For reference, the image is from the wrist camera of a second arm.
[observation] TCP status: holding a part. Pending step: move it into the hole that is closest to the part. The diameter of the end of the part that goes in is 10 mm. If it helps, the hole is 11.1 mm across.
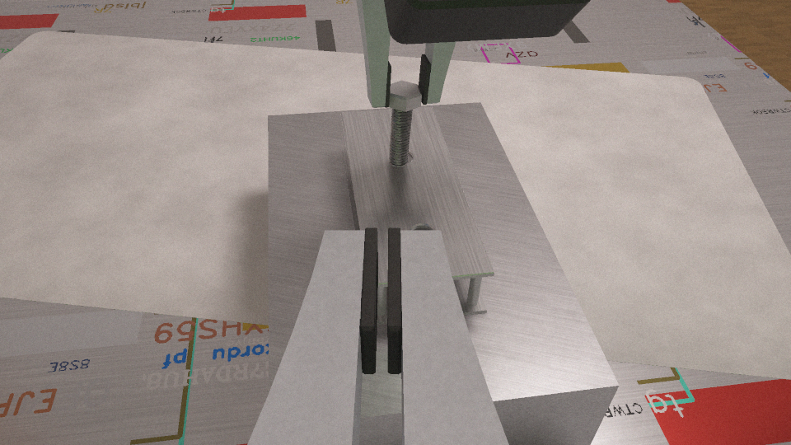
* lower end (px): [398, 162]
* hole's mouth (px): [401, 156]
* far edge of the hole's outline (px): [402, 150]
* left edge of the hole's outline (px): [391, 156]
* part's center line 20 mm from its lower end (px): [400, 128]
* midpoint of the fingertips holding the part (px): [403, 101]
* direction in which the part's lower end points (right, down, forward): [-0.06, 0.74, 0.66]
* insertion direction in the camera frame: [-0.02, 0.74, 0.67]
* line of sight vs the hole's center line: 54°
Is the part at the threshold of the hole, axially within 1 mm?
yes
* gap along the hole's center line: 0.3 mm
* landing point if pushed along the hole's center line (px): [398, 162]
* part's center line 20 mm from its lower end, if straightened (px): [399, 128]
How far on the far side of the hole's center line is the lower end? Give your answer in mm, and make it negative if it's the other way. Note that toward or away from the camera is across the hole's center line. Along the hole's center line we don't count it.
-5.2
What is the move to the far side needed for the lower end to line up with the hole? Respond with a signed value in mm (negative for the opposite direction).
5.2
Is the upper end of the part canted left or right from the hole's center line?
right
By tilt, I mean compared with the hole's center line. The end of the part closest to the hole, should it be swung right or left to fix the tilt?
It should be swung right.
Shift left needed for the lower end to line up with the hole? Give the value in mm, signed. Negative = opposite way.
-1.9
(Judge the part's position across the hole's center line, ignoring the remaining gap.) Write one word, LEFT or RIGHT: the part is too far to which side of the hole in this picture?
LEFT
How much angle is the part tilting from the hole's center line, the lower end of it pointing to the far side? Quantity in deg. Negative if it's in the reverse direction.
-1
